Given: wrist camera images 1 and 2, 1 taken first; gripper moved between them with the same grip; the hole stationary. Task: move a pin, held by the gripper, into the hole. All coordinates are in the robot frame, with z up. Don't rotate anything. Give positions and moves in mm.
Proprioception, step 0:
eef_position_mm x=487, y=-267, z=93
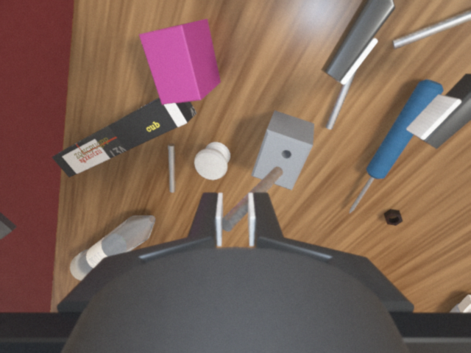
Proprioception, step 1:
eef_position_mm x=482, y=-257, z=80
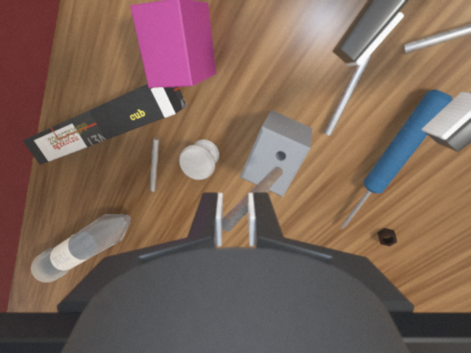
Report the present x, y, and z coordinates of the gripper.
x=482, y=-257, z=80

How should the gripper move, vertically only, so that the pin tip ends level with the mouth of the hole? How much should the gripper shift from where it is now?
x=0, y=0, z=-18

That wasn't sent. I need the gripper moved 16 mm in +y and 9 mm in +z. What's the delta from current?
x=0, y=16, z=9
